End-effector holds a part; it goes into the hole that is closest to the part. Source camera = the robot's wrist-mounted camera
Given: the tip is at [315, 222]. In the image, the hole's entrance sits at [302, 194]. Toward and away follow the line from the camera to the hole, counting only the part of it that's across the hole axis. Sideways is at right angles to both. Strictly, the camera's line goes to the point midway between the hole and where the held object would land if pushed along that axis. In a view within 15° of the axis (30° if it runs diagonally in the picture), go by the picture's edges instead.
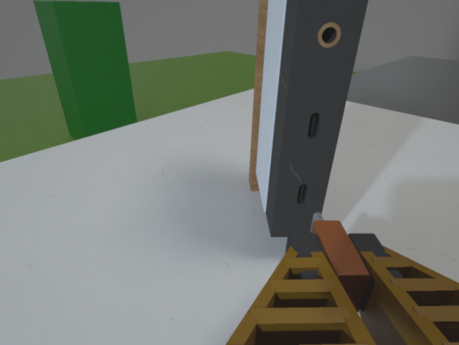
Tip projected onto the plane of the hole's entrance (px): [301, 190]
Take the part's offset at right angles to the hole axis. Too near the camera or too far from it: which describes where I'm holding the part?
Too near the camera.
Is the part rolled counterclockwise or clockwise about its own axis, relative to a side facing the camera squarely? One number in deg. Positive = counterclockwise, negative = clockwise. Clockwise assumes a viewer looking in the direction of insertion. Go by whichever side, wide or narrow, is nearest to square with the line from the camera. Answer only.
-27.4
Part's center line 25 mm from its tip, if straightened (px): [344, 290]
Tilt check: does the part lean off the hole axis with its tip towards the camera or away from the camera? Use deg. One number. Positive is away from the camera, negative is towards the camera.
1.2
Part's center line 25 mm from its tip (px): [345, 289]
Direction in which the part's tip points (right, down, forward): [-0.03, -0.48, 0.88]
